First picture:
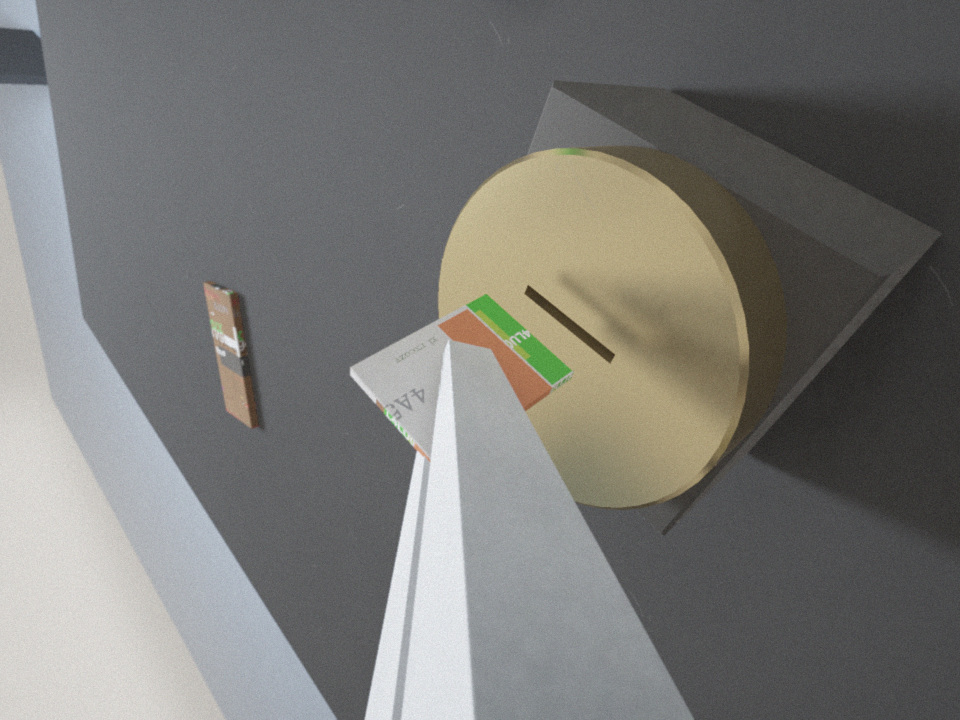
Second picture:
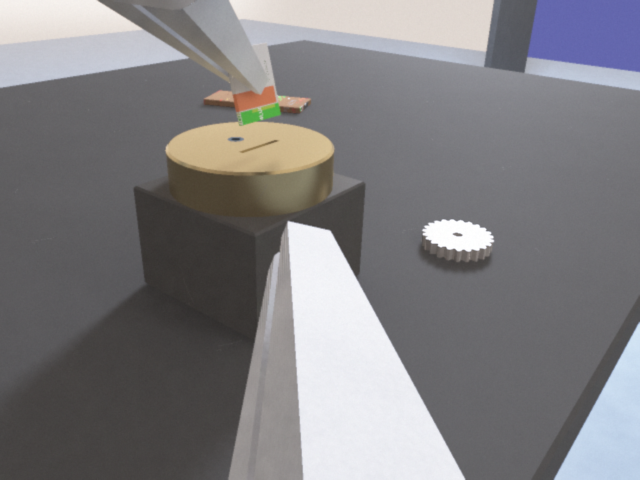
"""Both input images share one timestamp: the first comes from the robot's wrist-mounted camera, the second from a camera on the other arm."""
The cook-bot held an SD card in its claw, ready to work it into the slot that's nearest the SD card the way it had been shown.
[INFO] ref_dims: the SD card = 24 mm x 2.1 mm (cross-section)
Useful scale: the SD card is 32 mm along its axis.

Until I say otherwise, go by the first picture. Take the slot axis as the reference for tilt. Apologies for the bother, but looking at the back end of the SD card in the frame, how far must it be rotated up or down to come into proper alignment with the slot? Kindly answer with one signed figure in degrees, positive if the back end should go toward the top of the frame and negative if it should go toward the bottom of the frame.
+9°

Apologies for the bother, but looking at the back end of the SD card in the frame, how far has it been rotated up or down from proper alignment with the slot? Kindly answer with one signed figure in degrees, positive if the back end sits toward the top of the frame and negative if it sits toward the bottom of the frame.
-9°

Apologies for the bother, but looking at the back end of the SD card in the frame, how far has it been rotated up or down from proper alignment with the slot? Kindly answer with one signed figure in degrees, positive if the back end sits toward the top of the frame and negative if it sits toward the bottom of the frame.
-9°

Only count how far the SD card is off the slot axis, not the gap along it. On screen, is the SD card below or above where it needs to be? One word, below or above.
above

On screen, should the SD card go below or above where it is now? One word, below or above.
below

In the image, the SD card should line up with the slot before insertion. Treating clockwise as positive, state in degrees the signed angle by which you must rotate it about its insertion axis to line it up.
-2°

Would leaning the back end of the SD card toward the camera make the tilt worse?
No
